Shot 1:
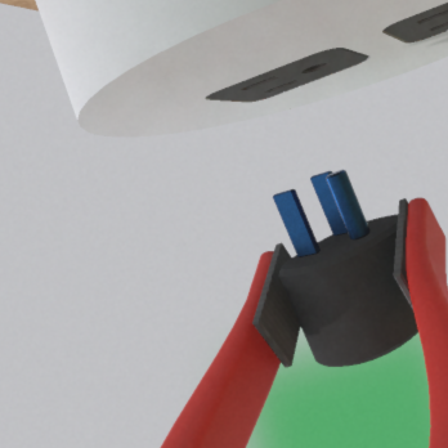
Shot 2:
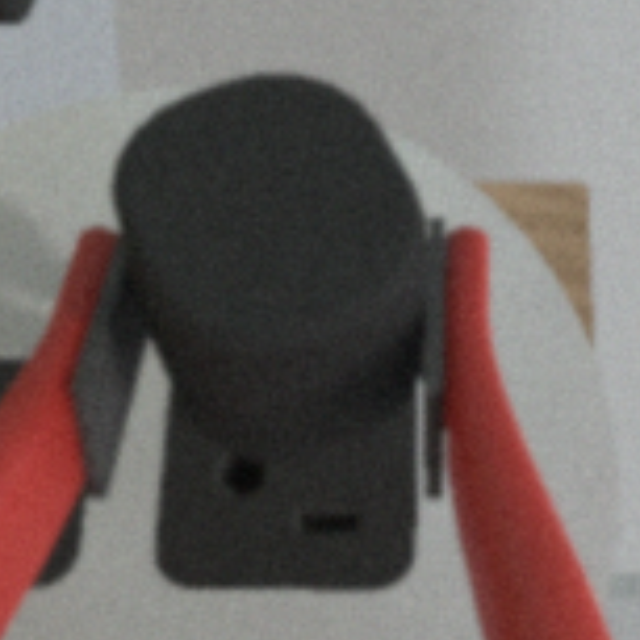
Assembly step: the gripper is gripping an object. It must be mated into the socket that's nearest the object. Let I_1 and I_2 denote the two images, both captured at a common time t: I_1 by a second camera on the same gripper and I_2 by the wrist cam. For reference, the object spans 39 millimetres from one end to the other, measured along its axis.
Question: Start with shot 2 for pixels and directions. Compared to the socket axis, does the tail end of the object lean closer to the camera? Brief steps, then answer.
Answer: Tip at (296, 398)
30 mm back along its center line: (274, 252)
If it were straight, that would be at (275, 289)
The difference has a component of 38.3 px farther from the camera
At about 9.17 px/mm, that's 38.3 / 9.17 = 4.2 mm
Its tail end leans asin(4.2 / 30) = 8° that way, so its tip points closer to the camera
=> No

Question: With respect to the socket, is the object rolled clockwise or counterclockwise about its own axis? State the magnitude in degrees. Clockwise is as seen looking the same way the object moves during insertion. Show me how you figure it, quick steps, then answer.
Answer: Across its tip, its midline runs from (229, 426) to (362, 371)
Matched to the socket, that would run from (224, 398) to (368, 398)
So it's rolled about 26° counterclockwise
=> 26 degrees counterclockwise
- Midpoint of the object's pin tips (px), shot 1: (317, 177)
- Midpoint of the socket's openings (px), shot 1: (292, 77)
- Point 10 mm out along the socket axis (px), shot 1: (306, 119)
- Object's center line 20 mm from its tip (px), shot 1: (350, 258)
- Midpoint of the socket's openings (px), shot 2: (289, 471)
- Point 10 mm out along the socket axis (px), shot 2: (283, 445)
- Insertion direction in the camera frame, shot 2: [-0.02, 0.48, 0.88]
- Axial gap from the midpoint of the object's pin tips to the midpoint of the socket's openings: 22.9 mm
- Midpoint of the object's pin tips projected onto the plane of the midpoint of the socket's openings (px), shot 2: (308, 463)
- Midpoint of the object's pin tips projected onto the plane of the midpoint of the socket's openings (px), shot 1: (284, 81)

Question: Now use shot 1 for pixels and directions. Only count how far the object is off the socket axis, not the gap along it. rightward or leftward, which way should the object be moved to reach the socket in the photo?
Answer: rightward
